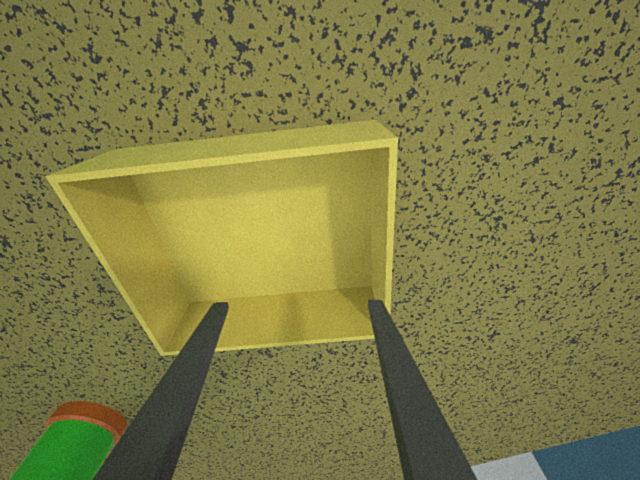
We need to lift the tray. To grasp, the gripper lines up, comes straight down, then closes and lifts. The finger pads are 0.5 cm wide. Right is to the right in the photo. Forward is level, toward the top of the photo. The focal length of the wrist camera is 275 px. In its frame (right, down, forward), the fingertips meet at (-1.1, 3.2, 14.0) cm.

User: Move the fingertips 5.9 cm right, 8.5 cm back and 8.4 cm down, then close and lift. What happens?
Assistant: The fingers miss it, and close on air.
